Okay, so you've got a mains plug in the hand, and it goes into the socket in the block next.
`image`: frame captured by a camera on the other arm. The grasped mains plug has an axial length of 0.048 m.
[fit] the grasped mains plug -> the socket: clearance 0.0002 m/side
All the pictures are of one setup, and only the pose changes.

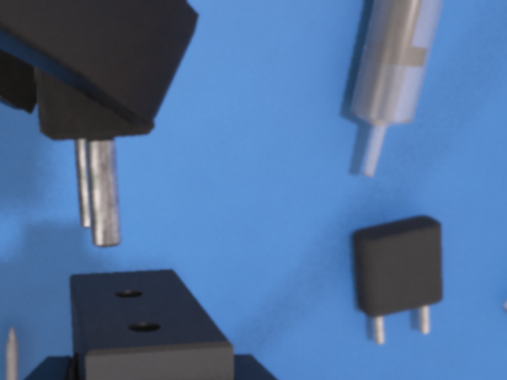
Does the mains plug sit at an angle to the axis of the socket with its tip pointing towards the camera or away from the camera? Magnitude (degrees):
towards, 2°
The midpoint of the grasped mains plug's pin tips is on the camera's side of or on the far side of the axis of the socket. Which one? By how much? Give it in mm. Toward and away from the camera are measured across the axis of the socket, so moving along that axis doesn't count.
camera's side, 0.3 mm
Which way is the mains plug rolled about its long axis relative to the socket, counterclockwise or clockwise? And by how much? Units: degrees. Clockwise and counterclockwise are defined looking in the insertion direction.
counterclockwise, 2°
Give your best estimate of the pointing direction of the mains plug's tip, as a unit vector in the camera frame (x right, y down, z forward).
[0.06, 0.97, 0.23]
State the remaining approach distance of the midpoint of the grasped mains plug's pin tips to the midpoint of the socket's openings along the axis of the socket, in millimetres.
12.1 mm

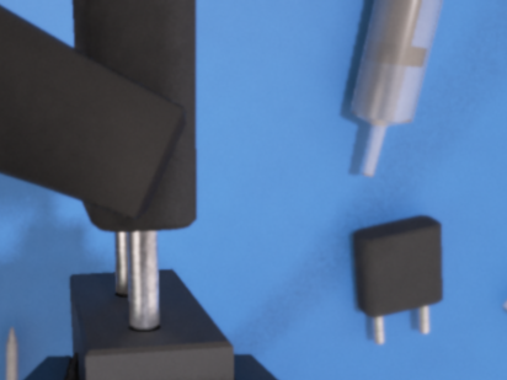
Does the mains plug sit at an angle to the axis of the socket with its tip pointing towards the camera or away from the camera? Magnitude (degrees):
0°
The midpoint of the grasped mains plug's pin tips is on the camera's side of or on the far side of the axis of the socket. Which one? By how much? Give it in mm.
0.0 mm
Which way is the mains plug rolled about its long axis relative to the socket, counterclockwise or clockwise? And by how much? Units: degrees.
0°
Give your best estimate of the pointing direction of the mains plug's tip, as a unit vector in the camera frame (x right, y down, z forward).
[0.03, 0.96, 0.26]
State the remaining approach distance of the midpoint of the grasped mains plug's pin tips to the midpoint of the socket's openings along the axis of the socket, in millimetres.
0.1 mm

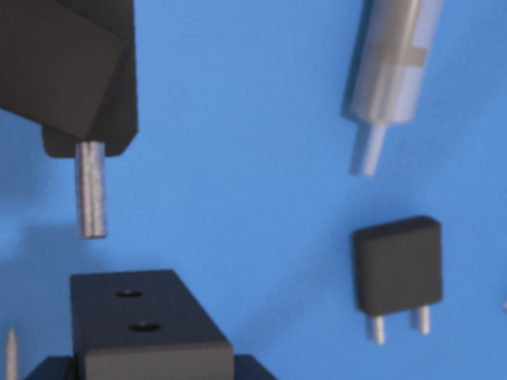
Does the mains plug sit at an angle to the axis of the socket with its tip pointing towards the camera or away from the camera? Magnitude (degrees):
towards, 11°
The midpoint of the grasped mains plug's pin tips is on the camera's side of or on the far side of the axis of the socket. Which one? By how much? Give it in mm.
far side, 10.2 mm
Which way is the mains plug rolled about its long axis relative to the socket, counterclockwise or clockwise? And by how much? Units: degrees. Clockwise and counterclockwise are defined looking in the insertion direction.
clockwise, 2°
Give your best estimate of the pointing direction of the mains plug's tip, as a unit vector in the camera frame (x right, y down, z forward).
[0.04, 1.00, 0.07]
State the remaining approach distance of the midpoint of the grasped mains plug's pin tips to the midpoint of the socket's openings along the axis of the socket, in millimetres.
9.5 mm

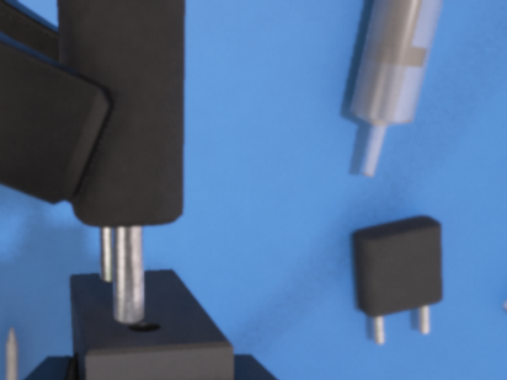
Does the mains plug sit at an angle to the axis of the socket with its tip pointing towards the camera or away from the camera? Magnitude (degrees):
away, 4°
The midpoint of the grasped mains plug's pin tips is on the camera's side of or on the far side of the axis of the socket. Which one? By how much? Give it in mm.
camera's side, 1.7 mm
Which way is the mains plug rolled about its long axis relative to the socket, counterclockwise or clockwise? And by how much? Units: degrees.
counterclockwise, 1°
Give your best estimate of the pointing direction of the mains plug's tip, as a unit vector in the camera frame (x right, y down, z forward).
[0.01, 0.95, 0.33]
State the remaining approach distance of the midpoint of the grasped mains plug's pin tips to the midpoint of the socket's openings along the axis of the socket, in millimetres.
2.3 mm

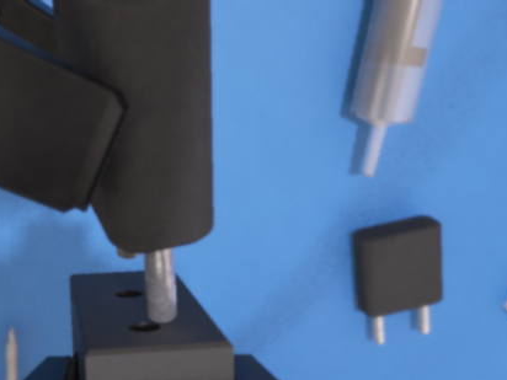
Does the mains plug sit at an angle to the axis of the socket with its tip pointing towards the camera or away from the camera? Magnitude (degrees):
away, 20°
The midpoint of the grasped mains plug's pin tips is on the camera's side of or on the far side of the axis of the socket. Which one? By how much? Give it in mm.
far side, 2.2 mm
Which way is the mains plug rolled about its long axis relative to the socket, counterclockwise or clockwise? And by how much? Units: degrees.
counterclockwise, 7°
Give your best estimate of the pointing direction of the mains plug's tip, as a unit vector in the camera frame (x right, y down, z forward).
[0.07, 0.82, 0.57]
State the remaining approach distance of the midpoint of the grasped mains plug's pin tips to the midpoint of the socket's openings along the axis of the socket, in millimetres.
3.7 mm

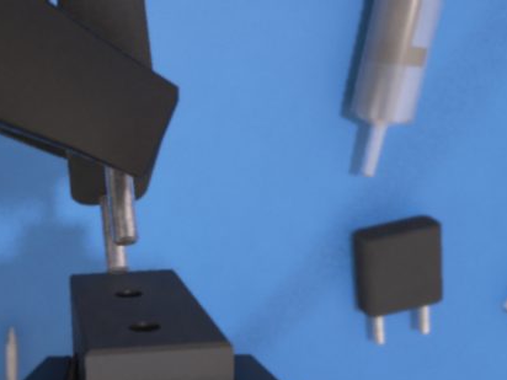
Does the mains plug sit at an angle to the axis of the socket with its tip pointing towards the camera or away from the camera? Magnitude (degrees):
towards, 27°
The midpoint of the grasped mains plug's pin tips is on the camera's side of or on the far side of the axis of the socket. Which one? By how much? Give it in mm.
far side, 13.5 mm
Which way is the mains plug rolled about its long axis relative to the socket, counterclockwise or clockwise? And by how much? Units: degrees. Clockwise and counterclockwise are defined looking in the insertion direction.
0°
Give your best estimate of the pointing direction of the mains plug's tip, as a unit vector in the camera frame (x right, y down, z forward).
[0.10, 0.97, -0.21]
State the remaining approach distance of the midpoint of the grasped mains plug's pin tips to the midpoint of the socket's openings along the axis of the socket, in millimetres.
5.3 mm

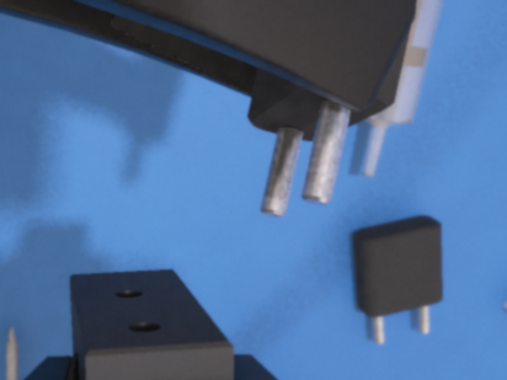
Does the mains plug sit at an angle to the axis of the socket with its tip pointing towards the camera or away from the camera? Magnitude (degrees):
towards, 18°
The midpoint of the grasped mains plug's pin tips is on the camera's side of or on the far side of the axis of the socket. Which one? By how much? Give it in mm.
far side, 6.0 mm
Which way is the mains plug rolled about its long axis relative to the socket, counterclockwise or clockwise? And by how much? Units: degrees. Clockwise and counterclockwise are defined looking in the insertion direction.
0°
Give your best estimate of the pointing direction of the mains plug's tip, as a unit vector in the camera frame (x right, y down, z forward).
[-0.22, 0.97, -0.03]
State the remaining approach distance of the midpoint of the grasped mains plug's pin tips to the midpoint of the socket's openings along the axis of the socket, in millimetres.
14.8 mm

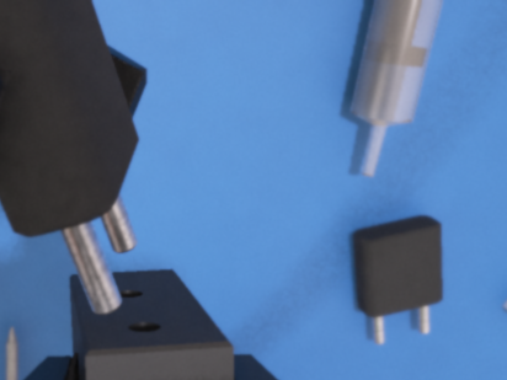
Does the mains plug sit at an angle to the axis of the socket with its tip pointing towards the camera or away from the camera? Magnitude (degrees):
away, 12°
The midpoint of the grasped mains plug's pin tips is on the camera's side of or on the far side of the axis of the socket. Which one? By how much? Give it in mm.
camera's side, 4.2 mm
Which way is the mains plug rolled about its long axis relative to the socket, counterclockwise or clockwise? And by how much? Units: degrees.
clockwise, 17°
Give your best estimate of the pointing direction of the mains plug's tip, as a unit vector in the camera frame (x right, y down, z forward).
[0.32, 0.84, 0.43]
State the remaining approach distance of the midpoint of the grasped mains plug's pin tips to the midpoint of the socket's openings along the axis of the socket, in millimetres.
6.6 mm
